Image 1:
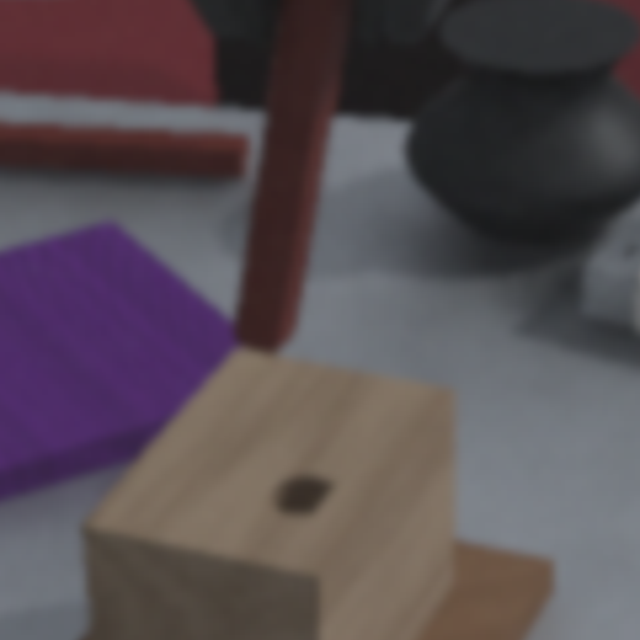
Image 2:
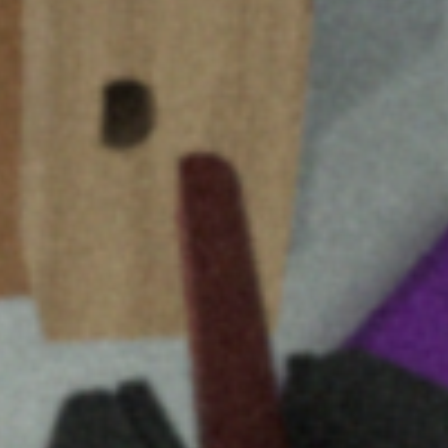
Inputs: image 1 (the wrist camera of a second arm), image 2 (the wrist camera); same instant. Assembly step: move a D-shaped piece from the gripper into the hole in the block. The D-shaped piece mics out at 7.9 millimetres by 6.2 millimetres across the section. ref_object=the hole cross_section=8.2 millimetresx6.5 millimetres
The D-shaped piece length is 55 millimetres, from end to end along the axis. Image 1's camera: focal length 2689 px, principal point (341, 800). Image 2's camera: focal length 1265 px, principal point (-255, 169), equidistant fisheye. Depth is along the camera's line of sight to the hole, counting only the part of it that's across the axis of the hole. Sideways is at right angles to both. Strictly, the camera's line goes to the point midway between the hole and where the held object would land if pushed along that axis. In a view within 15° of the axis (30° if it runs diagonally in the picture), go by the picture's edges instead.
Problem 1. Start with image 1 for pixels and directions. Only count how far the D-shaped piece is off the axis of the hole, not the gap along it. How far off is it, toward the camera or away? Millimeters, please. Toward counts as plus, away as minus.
-1.5 mm
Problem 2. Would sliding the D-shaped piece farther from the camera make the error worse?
Yes
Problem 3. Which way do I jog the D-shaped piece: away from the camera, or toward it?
toward
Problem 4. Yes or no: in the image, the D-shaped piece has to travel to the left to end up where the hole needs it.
No
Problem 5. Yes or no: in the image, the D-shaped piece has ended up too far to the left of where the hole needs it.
Yes
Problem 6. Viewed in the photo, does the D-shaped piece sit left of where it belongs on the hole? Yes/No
Yes
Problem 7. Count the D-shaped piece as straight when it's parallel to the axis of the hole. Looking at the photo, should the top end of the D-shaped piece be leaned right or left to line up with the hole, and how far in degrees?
Left, 10°
